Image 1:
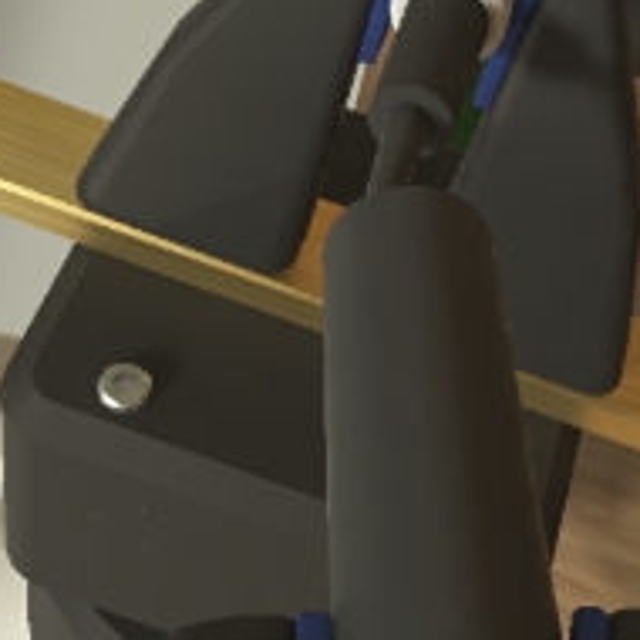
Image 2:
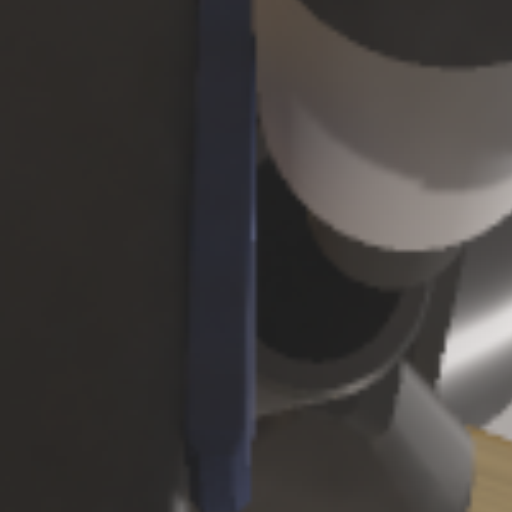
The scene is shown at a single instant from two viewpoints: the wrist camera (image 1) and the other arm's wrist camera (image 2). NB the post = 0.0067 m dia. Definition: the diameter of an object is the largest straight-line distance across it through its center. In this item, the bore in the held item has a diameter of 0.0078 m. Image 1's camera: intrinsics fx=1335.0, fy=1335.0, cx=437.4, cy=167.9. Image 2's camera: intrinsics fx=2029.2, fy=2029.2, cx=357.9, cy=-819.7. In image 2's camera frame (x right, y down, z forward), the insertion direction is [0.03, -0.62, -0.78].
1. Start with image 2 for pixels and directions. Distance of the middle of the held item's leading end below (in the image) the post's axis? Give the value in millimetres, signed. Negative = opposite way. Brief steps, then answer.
Leading end at (315, 250), post at (381, 246)
Gap along the axis ≈ 3.8 mm
Pushed straight on, it lands at (316, 229)
Its miss has a component of 16.6 px toward the top of the picture
Scale that way ≈ 28.75 px/mm
Offset = 16.6 / 28.75 = 0.6 mm
Answer: -0.6
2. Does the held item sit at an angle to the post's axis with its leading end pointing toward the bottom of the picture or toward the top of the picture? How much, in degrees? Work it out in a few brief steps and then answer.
Leading end at (315, 250)
10 mm back along its center line: (254, 277)
If it were straight, that would be at (312, 297)
The difference has a component of 18.0 px toward the top of the picture
At about 25.55 px/mm, that's 18.0 / 25.55 = 0.7 mm
Its rear end leans asin(0.7 / 10) = 4° that way, so its leading end points toward the bottom of the picture
Answer: down, 4 deg
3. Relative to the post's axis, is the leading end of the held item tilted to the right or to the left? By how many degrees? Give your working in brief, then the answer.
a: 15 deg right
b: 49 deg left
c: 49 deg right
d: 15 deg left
Leading end at (315, 250)
10 mm back along its center line: (254, 277)
If it were straight, that would be at (312, 297)
The difference has a component of 59.3 px to the left
At about 22.77 px/mm, that's 59.3 / 22.77 = 2.6 mm
Its rear end leans asin(2.6 / 10) = 15° that way, so its leading end points to the right
Answer: a
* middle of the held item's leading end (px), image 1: (407, 249)
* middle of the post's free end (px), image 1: (380, 204)
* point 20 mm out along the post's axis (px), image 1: (292, 445)
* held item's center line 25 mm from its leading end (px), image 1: (442, 609)
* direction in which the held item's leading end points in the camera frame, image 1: [-0.08, -0.61, 0.79]
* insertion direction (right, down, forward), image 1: [0.19, -0.60, 0.78]
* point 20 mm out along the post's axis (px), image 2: (366, 337)
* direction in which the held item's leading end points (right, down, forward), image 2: [0.29, -0.54, -0.79]
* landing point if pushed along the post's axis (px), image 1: (420, 210)
